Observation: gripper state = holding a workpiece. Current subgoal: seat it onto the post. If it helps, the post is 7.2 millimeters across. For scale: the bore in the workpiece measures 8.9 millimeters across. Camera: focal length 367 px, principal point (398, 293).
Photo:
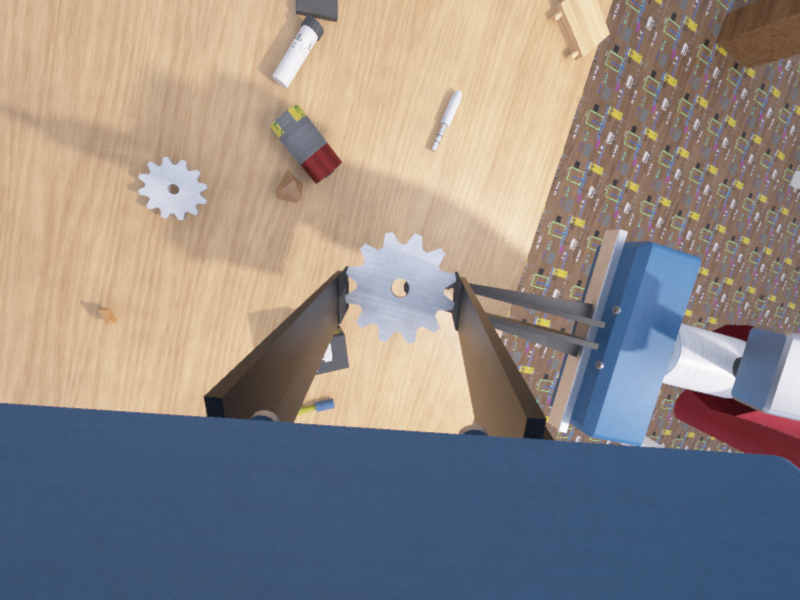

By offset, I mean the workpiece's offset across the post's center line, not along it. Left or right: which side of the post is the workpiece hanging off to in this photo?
left
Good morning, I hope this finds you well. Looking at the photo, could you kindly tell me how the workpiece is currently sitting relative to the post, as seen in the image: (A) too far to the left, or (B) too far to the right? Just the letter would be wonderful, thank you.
A
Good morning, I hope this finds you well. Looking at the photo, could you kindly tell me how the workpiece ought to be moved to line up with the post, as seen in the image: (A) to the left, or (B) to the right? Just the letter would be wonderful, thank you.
B
